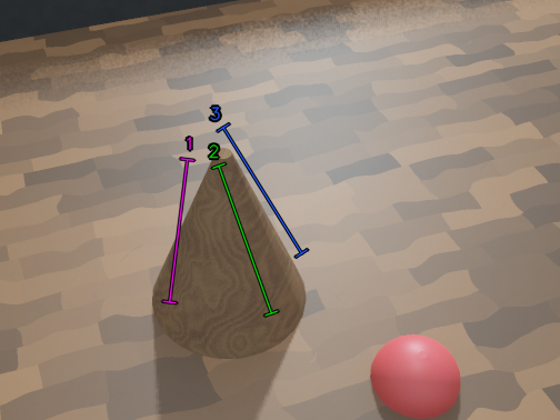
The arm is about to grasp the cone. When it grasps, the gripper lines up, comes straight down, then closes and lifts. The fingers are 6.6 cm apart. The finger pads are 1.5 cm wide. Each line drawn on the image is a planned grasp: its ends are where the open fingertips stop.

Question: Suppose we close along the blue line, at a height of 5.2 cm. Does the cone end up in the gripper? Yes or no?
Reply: No
